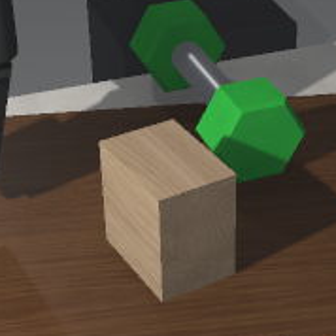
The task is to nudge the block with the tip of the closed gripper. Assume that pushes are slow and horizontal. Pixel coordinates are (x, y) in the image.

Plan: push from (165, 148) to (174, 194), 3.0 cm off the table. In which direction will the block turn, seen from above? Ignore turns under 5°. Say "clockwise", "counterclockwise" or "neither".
clockwise

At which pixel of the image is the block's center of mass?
(167, 208)

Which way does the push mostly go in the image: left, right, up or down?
down
